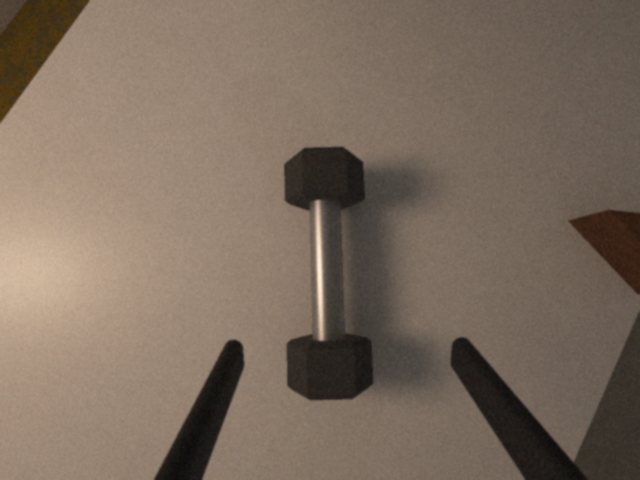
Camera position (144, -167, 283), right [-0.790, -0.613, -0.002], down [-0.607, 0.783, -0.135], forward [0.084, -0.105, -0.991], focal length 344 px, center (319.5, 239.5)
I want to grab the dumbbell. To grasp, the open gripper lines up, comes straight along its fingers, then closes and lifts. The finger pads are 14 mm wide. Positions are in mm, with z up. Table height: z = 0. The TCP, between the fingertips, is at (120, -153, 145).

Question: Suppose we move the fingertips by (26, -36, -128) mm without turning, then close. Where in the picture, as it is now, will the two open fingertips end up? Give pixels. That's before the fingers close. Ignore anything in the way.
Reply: (284, 262) and (387, 261)

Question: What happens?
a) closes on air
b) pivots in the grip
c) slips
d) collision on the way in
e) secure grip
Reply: e

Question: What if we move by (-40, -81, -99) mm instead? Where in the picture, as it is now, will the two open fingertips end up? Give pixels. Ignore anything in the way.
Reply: (395, 266) and (512, 265)
